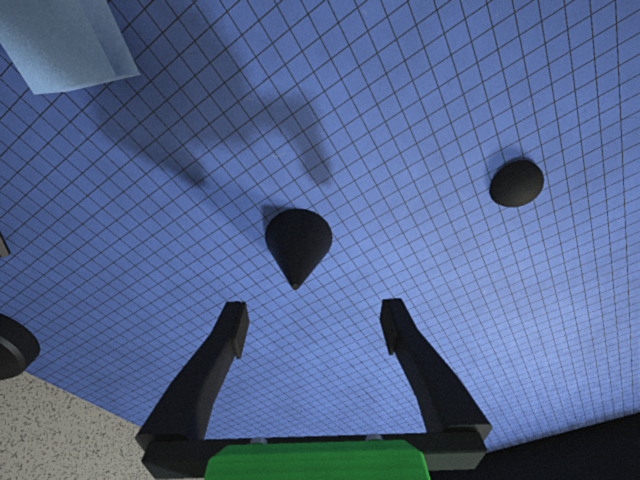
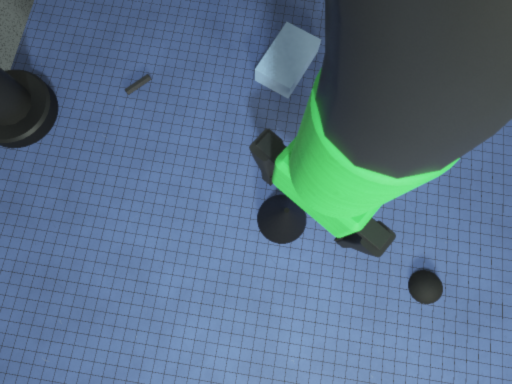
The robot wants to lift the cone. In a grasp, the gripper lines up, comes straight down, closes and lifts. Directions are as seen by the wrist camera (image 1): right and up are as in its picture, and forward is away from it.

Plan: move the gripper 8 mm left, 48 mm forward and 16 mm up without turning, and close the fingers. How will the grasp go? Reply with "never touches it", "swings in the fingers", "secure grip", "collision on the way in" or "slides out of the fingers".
secure grip

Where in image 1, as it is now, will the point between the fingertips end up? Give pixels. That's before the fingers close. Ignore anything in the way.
(304, 270)

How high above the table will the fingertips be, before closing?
37 mm

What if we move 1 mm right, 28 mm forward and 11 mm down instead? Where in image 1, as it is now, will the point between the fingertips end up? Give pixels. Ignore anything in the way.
(316, 315)
